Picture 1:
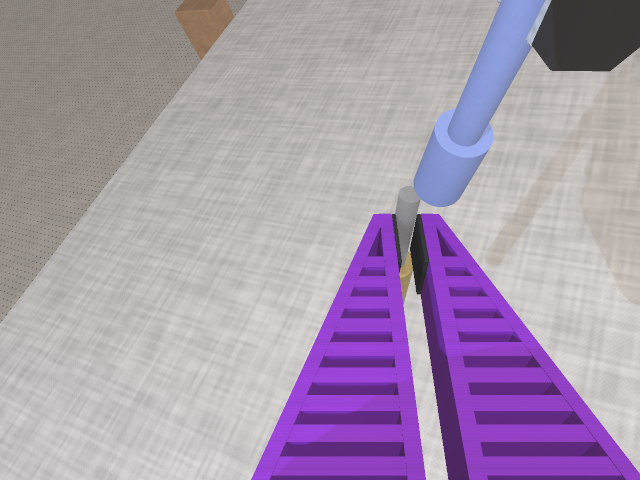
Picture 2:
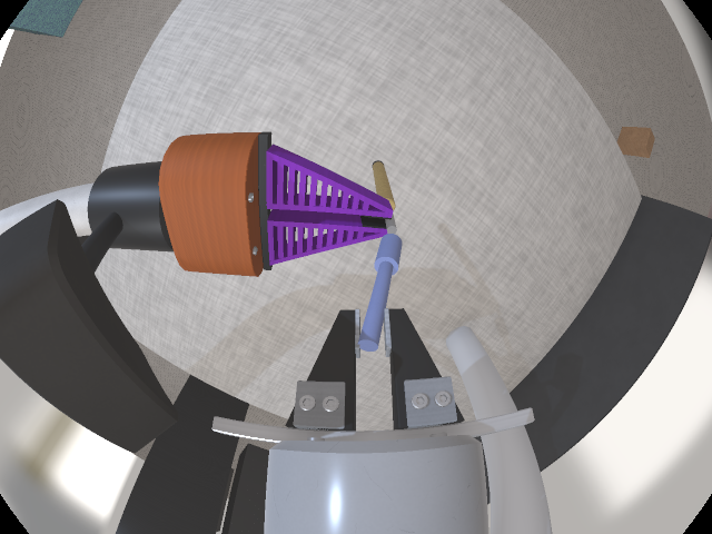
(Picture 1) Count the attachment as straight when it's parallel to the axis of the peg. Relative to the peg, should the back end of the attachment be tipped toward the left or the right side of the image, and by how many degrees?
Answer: Toward the left side, 5 degrees
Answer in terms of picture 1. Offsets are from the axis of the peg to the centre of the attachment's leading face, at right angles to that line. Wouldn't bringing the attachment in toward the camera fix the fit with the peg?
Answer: Yes
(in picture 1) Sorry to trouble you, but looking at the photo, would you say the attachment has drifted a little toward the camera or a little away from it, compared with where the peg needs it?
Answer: away
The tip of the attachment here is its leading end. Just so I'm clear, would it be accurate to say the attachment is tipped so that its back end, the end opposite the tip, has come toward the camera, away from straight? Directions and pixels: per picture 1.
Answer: Yes
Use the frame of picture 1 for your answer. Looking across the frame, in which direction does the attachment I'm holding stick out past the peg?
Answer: To the right.
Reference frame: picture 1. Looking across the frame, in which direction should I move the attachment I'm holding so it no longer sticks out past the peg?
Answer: To the left.
